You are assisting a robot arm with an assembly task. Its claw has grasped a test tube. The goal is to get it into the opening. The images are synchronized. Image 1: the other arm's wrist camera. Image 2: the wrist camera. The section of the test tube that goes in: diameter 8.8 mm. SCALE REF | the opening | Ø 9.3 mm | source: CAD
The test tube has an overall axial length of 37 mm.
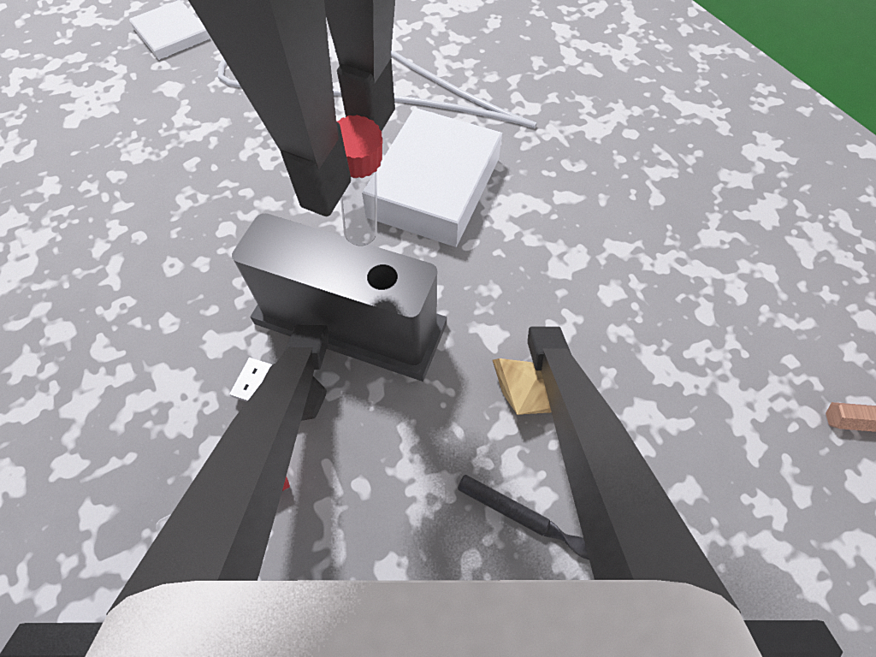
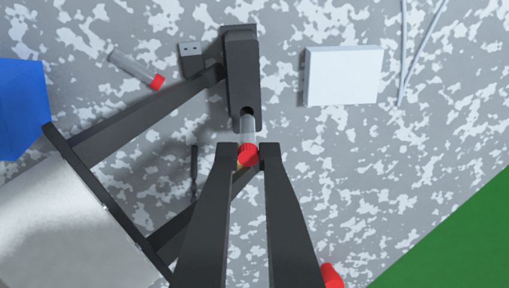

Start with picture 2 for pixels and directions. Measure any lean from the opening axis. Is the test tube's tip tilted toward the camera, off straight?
Yes.
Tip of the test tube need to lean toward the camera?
No
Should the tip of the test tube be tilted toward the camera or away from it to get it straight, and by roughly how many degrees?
Away from the camera, 7°
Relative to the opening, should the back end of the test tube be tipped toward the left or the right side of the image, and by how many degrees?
Toward the right side, 5 degrees
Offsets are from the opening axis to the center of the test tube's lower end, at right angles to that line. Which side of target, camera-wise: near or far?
Near.
